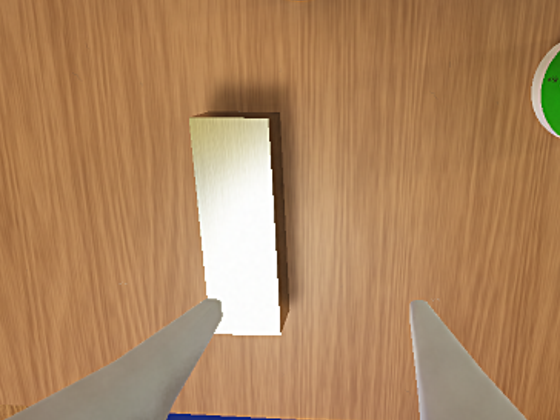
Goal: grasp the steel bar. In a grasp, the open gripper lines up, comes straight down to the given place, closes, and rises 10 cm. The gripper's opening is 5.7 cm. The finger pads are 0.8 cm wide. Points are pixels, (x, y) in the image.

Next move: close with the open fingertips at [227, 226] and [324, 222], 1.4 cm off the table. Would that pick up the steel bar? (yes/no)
no
